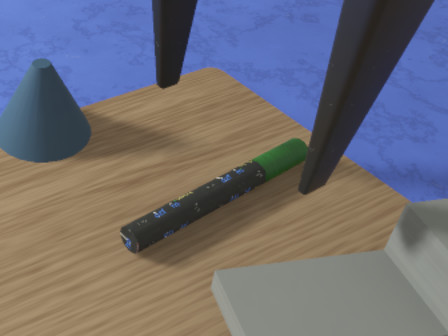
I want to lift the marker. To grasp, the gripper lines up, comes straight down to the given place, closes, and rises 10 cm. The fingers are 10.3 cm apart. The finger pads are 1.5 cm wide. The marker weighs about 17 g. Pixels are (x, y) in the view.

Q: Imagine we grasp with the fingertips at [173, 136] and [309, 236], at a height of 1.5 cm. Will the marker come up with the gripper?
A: No
